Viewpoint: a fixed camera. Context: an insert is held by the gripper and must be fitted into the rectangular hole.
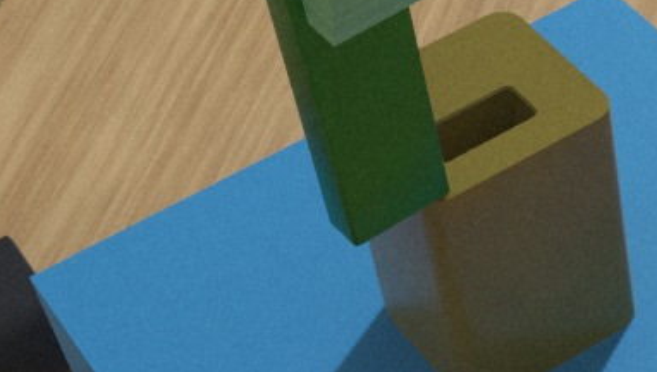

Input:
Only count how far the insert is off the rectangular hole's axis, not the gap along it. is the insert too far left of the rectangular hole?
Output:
yes

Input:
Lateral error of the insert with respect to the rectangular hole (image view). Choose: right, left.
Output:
Left

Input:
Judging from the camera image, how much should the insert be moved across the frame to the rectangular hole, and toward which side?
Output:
13.7 mm toward the right

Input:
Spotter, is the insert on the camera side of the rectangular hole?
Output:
Yes

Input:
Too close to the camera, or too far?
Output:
Too close.

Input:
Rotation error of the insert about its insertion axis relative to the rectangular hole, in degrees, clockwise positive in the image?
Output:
-3

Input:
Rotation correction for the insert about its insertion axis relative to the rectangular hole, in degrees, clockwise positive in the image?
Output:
+3
